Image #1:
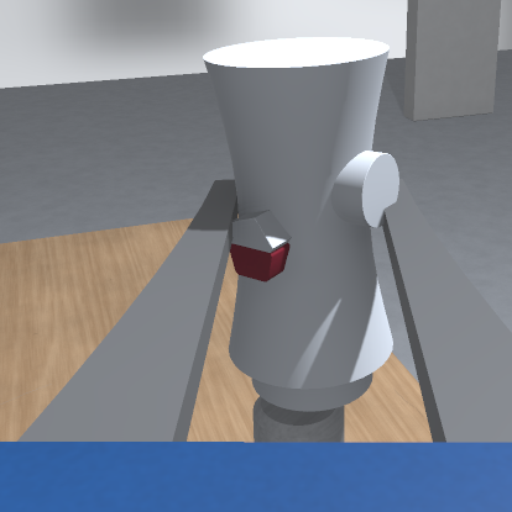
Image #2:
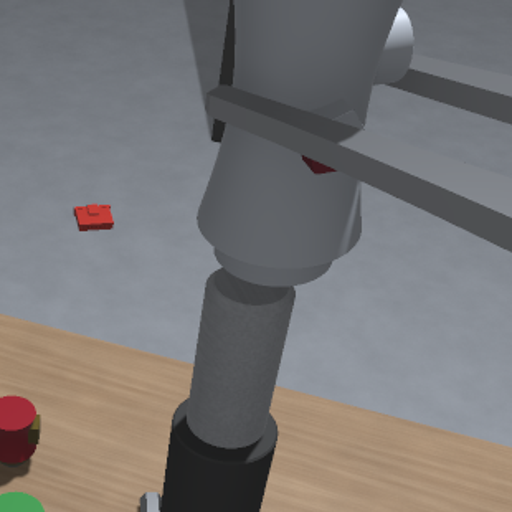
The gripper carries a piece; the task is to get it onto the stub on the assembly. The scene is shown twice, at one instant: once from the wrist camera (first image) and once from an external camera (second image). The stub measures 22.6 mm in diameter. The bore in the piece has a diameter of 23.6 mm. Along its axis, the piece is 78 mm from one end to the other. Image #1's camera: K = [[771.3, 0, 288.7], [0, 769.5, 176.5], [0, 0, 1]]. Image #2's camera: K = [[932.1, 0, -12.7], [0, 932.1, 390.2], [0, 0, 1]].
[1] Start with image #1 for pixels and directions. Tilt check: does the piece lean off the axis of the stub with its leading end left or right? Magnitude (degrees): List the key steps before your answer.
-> Leading end at (312, 376)
50 mm back along its center line: (302, 178)
If it were straight, that would be at (310, 178)
The difference has a component of 8.5 px left
At about 4.57 px/mm, that's 8.5 / 4.57 = 1.9 mm
Its upper end leans asin(1.9 / 50) = 2° that way, so its leading end points right
Answer: Right, 2 degrees
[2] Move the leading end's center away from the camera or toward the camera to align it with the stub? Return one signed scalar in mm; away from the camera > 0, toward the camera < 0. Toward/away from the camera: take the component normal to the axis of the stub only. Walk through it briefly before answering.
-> Image #1: leading end at (312, 376), stub at (298, 402)
Image #2: leading end at (272, 252), stub at (251, 283)
Let g be the gap along the axis, d the offset away from image #1's camera, and s the offset to the right in image #1
s ≈ 3.4 mm
In image #1 it looks 5.9 mm out along the axis: 0.82 g + 0.57 d - 0.01 s = 5.9
In image #2 it looks 3.7 mm across the axis (right is positive): -0.89 d + 0.46 s = 3.7
Solving: g = 8.9 mm, d = -2.4 mm
Answer: 2.4
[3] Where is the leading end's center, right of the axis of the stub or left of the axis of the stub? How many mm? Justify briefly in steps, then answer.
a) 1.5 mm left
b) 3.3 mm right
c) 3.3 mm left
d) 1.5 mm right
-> Leading end at (312, 376), stub at (298, 402)
Gap along the axis ≈ 8.9 mm
Pushed straight on, it lands at (312, 407)
Its miss has a component of 13.7 px right
Scale that way ≈ 4.09 px/mm
Offset = 13.7 / 4.09 = 3.3 mm
Answer: b
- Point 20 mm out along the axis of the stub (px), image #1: (297, 330)
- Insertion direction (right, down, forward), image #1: [0.02, 0.95, 0.32]
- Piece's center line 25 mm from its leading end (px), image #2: (287, 163)
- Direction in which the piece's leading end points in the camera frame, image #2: [0.07, 0.72, 0.69]
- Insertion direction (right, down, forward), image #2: [0.04, 0.73, 0.68]
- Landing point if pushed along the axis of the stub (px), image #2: (266, 280)
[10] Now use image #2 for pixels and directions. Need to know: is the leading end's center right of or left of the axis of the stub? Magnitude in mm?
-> Right, 3.6 mm
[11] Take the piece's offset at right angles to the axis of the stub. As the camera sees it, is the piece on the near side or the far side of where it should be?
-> the far side
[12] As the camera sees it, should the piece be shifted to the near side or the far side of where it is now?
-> the near side
